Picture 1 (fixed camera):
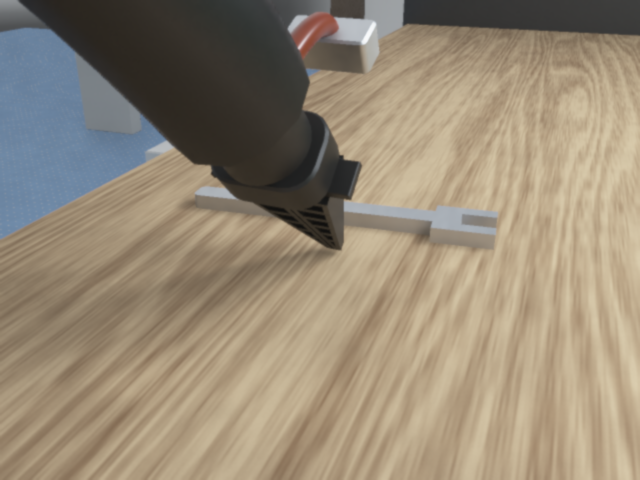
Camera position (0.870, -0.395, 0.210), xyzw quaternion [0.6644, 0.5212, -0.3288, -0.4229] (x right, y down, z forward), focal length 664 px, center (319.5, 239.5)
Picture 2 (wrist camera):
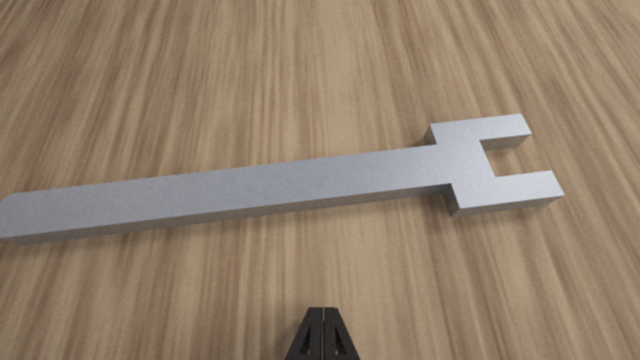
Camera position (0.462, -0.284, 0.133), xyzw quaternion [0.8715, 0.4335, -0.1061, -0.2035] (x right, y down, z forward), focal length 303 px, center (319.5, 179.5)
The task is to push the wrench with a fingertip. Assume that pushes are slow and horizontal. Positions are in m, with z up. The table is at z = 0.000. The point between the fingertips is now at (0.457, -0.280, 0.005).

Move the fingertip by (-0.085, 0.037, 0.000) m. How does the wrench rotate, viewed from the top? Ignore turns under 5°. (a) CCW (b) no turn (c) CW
c

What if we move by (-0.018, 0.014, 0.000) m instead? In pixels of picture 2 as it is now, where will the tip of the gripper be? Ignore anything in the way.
(323, 254)
